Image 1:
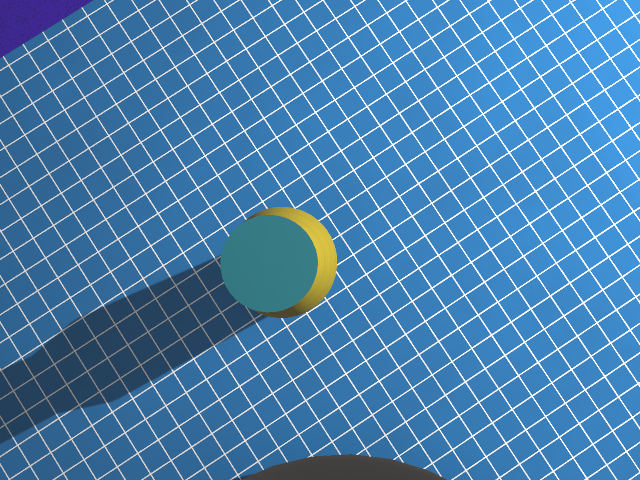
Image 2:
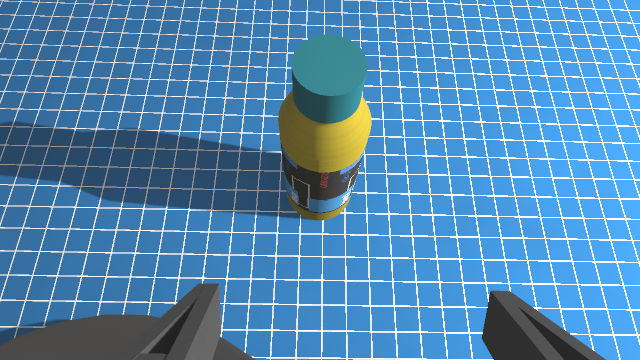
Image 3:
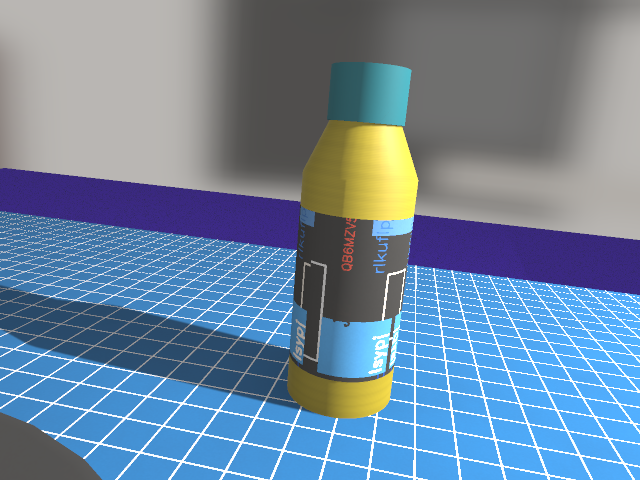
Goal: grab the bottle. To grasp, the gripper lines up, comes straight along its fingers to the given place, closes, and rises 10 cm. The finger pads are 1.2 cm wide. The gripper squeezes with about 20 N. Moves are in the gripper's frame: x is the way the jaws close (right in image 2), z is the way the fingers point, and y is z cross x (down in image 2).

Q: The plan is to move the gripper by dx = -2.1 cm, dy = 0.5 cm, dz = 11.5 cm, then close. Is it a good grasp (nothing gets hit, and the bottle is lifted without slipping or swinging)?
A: No
